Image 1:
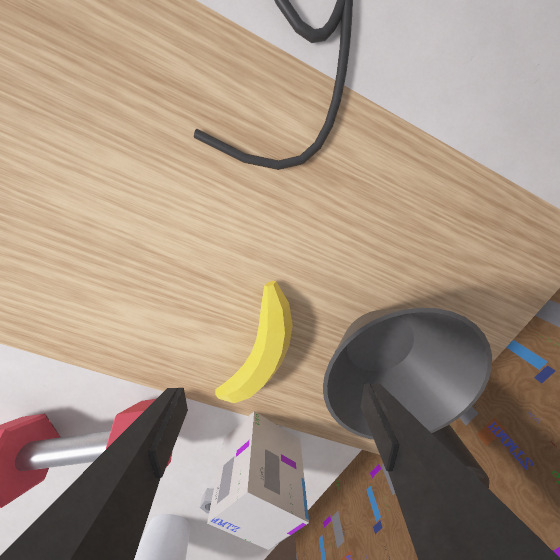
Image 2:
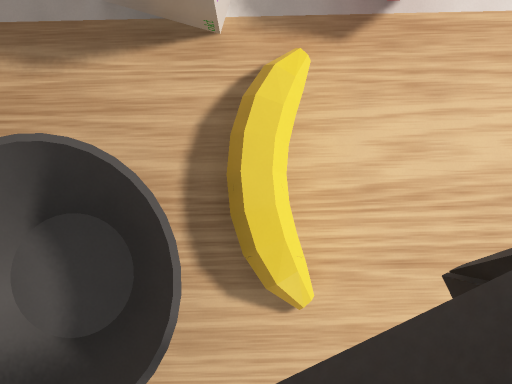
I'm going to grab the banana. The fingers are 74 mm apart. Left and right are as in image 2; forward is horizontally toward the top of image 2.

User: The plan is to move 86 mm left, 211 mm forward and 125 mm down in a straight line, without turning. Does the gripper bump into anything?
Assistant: Yes.
